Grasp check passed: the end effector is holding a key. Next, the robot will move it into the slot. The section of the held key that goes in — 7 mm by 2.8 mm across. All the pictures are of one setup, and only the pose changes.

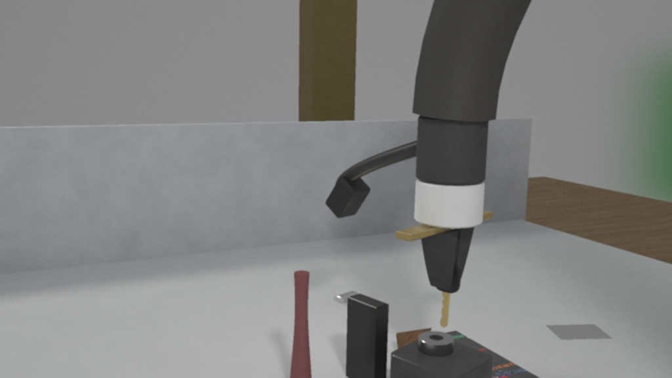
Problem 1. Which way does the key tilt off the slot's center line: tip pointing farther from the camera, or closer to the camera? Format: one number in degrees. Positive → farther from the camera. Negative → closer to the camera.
-4.2

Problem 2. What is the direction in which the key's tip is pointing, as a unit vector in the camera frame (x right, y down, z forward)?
[-0.05, 0.99, 0.11]

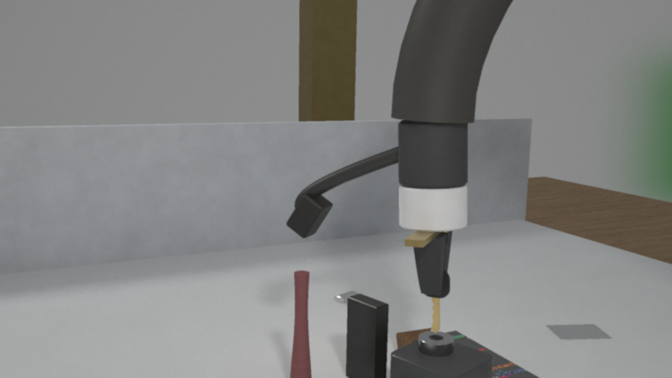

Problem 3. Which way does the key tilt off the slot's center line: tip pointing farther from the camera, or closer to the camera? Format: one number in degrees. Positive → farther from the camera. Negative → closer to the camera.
-2.7

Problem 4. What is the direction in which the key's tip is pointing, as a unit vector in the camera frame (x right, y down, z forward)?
[0.02, 0.99, 0.12]

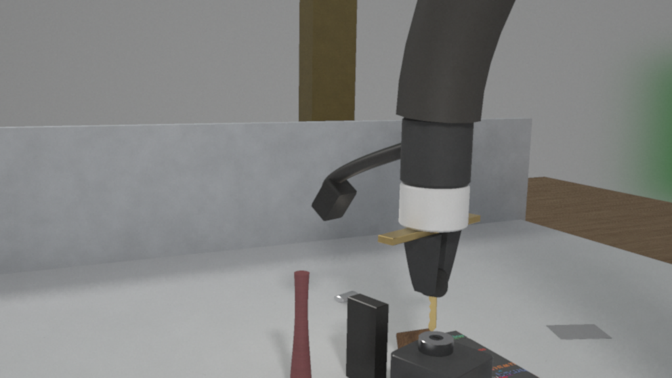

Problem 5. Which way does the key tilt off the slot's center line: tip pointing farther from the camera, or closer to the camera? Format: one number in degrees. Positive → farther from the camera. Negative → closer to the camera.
1.7

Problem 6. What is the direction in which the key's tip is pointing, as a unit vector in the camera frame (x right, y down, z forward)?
[0.01, 0.98, 0.20]

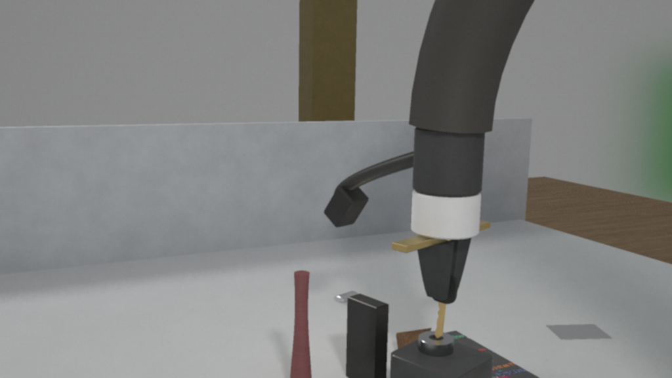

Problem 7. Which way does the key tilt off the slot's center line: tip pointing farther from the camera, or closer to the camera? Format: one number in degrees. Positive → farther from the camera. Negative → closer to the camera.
-6.7

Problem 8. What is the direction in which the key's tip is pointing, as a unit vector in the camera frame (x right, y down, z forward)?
[-0.10, 0.99, 0.07]

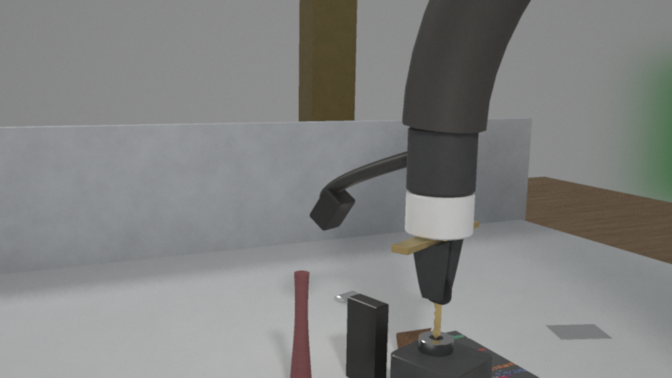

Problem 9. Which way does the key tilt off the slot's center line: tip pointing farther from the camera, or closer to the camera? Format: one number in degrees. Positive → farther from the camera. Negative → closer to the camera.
-0.1

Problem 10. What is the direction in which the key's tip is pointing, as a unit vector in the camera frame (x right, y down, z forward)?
[-0.02, 0.98, 0.17]

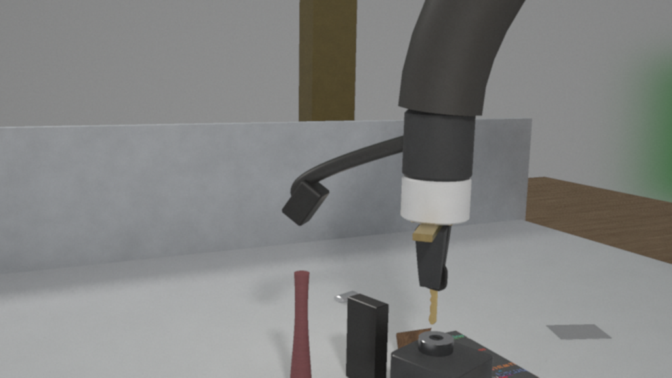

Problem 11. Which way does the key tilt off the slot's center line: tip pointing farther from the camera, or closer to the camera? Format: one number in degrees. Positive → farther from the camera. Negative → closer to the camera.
0.3

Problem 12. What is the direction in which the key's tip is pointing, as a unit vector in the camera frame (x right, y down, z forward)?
[-0.01, 0.98, 0.18]

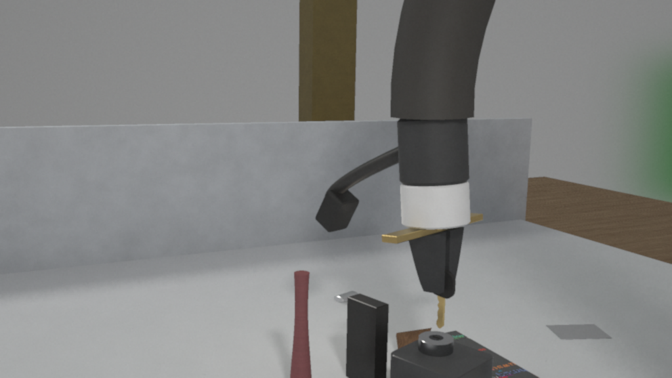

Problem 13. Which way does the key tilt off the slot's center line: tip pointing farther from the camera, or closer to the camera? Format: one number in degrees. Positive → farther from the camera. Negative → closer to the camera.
9.9

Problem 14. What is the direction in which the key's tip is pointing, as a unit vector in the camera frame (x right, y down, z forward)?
[0.02, 0.94, 0.34]

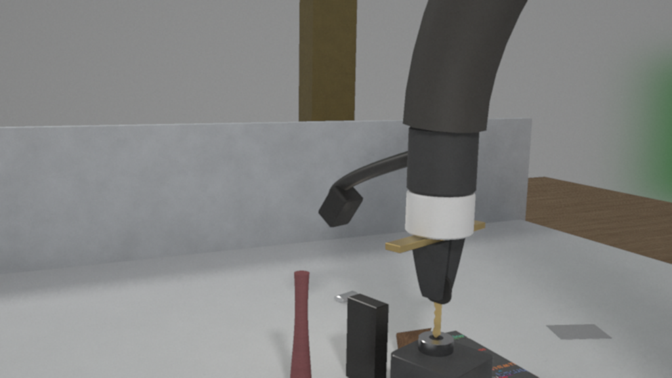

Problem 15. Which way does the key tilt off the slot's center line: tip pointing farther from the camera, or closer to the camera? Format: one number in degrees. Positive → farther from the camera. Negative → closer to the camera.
0.0

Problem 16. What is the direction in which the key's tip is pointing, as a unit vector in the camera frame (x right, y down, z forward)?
[-0.02, 0.98, 0.17]
